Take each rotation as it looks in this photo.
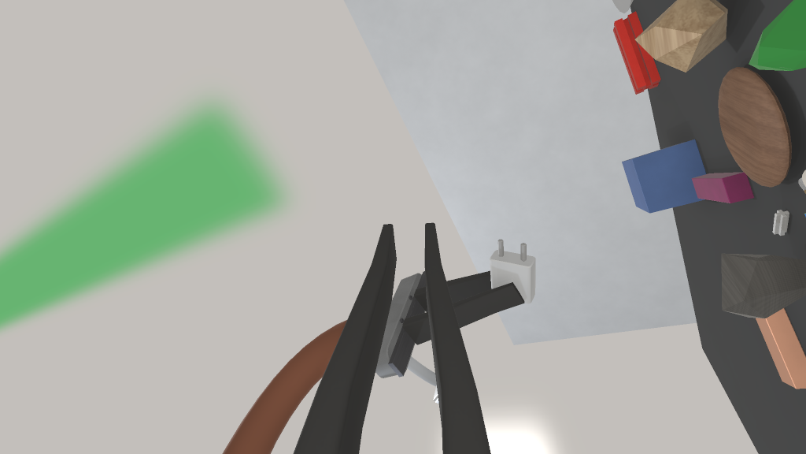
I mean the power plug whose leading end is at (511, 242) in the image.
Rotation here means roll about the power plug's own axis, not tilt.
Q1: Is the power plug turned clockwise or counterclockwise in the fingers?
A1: Clockwise
